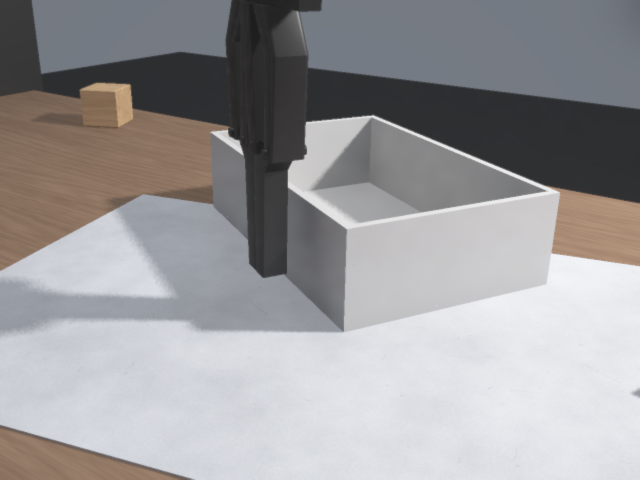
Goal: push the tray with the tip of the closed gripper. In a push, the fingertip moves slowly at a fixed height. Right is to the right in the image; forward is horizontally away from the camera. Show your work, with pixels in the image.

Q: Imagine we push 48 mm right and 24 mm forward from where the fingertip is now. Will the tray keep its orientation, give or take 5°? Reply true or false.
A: Center of mass: [361, 213]
Path: [267, 268] to [366, 249]
Looking along the push, its line passes 59 mm right of the center of mass.
Pushing on the right turns it counterclockwise.
Answer: false
